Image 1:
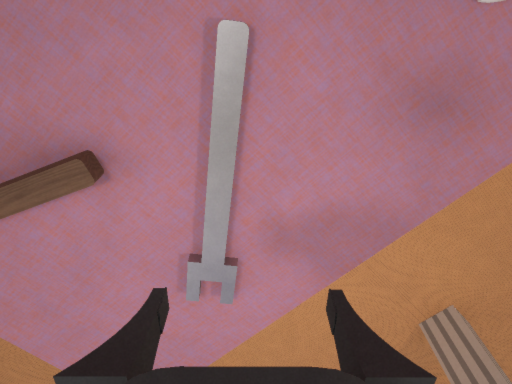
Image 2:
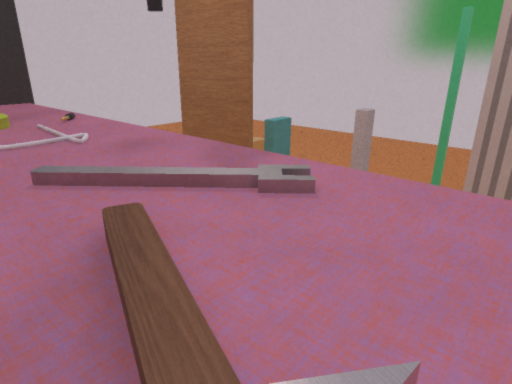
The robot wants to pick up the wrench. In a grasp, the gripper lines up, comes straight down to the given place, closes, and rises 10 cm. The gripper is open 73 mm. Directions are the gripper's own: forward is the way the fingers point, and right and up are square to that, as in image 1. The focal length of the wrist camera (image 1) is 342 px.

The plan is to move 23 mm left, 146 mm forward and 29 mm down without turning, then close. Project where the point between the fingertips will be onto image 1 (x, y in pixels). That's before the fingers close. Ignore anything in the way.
[222, 200]

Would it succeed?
Yes
